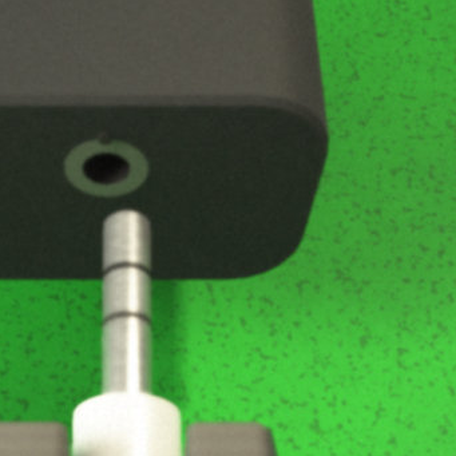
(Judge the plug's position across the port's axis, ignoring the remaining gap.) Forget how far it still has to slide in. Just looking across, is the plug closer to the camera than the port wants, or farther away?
closer
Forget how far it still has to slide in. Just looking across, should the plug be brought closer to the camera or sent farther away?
farther away
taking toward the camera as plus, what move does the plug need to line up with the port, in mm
-2 mm
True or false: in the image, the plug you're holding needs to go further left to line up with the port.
True
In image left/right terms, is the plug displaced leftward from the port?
No
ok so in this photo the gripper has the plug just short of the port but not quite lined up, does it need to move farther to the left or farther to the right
farther to the left
